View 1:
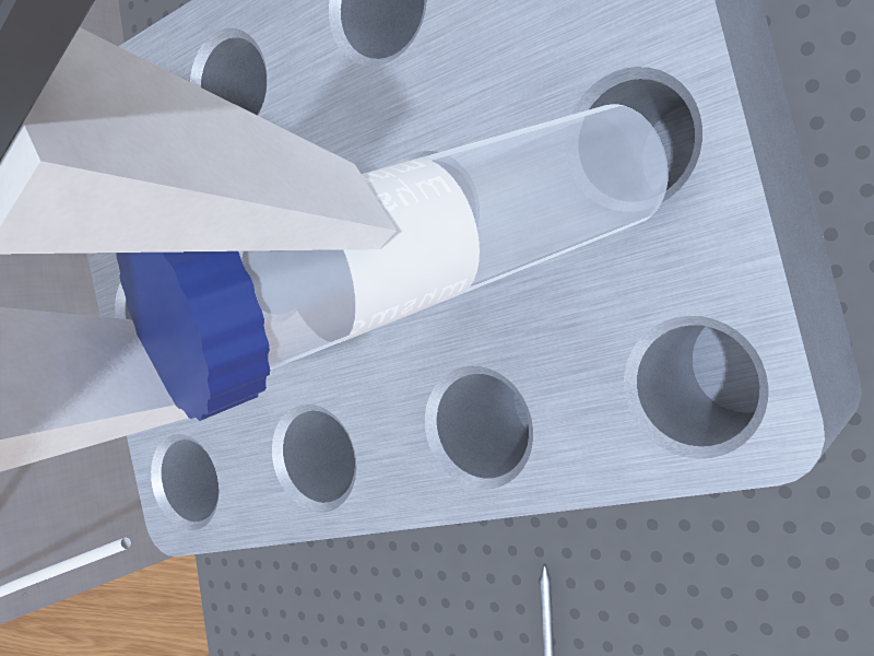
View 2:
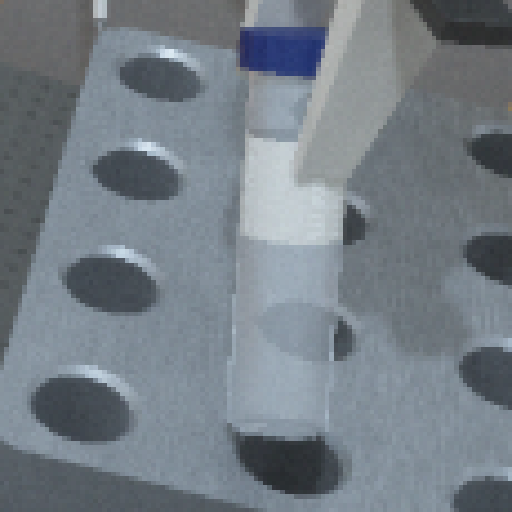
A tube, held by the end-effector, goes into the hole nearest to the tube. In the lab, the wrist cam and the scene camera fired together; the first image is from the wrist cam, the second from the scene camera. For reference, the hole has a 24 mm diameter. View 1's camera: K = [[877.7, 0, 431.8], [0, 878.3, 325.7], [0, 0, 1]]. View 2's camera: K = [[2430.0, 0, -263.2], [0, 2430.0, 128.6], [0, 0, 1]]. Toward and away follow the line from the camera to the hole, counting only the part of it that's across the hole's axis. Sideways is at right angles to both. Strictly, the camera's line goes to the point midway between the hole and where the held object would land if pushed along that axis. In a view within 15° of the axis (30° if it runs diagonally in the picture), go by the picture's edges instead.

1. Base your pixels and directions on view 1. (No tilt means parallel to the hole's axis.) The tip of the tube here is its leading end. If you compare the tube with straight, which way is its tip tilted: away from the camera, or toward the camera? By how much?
Toward the camera, 18 degrees
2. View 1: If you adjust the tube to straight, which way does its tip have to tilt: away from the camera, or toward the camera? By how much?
Away from the camera, 18 degrees
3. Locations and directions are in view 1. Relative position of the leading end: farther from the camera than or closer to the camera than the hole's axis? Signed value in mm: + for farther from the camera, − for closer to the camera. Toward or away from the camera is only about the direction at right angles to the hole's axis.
-1.9
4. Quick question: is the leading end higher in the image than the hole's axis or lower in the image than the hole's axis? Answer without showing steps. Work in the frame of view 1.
lower
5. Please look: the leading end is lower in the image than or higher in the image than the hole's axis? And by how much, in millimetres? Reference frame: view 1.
lower, 4.9 mm
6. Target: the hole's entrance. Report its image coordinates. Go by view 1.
(631, 140)
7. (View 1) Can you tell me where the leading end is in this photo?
(622, 164)
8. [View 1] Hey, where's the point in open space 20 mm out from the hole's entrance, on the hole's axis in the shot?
(592, 129)
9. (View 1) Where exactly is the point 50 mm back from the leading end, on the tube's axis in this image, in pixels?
(414, 235)
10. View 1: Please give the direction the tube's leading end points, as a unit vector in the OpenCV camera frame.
[0.79, -0.33, 0.52]
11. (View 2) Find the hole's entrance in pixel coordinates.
(292, 454)
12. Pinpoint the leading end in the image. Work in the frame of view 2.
(276, 428)
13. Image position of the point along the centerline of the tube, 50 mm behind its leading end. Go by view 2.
(291, 218)
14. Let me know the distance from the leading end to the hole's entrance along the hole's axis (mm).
5.9 mm
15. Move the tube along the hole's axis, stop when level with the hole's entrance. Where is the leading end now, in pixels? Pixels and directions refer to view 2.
(271, 446)
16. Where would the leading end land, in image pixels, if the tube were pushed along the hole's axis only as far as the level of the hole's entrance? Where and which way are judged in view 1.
(633, 166)
